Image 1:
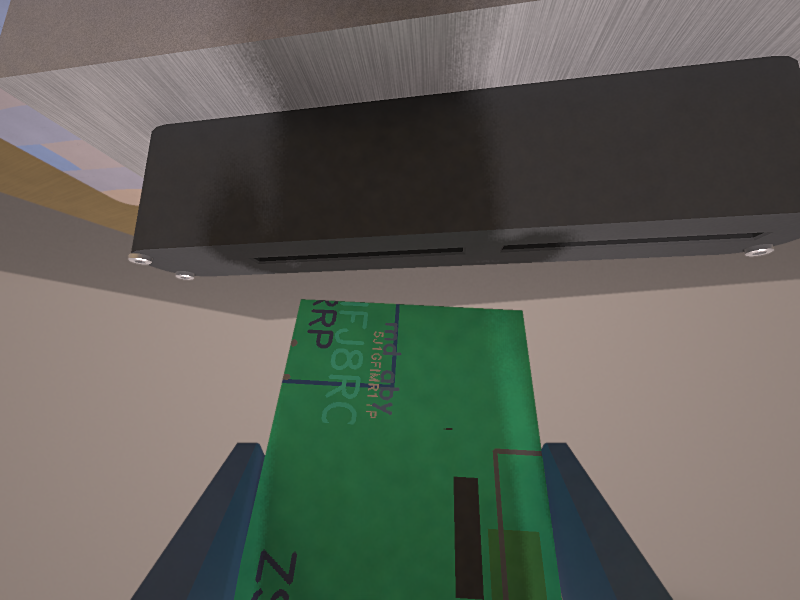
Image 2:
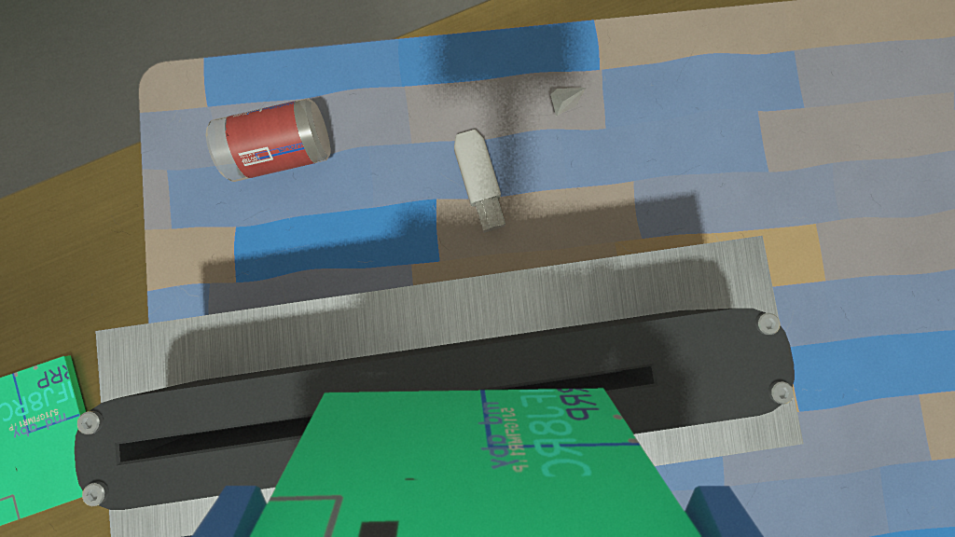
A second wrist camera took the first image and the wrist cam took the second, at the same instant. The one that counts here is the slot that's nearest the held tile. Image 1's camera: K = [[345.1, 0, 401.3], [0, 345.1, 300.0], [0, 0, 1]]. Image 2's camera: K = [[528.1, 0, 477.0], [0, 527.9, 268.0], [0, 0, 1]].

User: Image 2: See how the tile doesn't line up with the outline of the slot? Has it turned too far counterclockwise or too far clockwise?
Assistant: clockwise
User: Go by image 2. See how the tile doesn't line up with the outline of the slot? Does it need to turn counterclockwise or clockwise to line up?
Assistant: counterclockwise
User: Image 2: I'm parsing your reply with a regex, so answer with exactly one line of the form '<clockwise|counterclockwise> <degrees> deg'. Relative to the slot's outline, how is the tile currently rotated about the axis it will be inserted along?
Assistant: clockwise 8 deg
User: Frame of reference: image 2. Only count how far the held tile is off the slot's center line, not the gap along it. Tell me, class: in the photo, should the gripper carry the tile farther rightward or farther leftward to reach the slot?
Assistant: It should carry it farther rightward.
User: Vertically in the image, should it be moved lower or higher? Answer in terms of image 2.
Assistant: Lower
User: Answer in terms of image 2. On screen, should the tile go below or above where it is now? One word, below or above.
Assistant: below
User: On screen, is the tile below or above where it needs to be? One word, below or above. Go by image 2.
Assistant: above
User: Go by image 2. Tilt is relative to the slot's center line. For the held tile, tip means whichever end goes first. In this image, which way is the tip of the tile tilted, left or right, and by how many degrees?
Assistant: Left, 3 degrees
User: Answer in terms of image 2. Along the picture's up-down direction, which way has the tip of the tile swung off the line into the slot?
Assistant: Upward
